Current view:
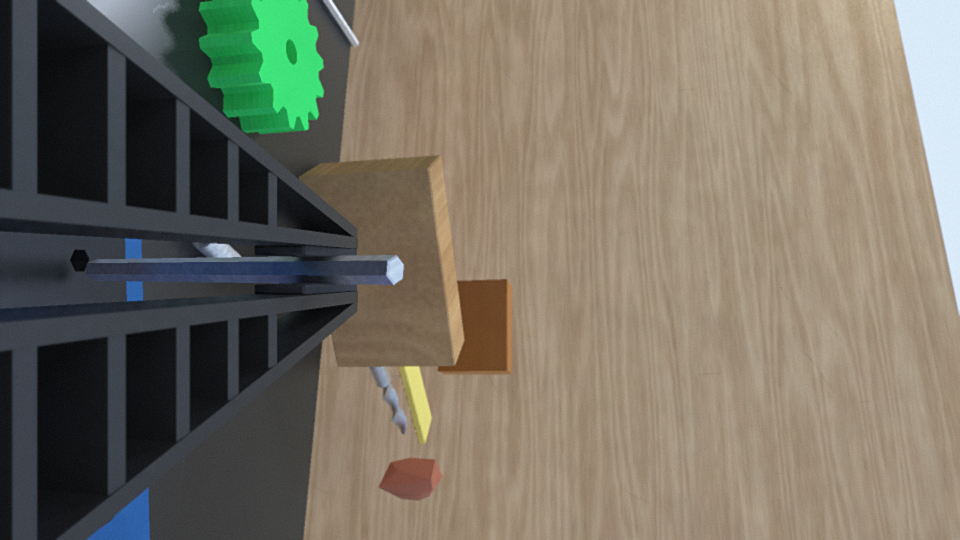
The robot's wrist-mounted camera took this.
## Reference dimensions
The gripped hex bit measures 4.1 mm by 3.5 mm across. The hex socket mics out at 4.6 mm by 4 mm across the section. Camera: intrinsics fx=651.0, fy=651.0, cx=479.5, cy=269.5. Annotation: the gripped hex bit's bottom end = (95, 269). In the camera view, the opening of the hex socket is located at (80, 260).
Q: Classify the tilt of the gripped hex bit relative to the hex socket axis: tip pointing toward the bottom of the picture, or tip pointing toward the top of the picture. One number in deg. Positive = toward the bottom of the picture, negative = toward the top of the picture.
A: -1

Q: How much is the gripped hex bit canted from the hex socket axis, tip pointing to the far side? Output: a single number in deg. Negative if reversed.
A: 19

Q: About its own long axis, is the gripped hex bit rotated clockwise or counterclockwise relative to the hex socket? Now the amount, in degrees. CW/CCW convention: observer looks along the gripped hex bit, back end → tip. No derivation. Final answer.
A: counterclockwise, 22°

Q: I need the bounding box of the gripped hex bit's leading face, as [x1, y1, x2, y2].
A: [84, 259, 104, 280]

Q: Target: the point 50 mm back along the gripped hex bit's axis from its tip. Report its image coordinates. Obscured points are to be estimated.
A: (289, 269)

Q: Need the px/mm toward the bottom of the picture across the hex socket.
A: 5.3

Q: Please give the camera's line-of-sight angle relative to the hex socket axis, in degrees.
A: 48°

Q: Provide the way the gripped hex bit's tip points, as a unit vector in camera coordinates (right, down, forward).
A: [-0.87, 0.00, 0.49]

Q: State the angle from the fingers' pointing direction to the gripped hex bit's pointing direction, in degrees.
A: 74°

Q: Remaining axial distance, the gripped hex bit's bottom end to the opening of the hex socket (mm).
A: 3.2 mm

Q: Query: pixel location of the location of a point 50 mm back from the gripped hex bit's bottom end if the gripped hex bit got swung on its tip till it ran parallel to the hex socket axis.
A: (347, 259)

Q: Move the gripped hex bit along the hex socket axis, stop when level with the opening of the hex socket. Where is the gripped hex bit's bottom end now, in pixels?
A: (80, 270)
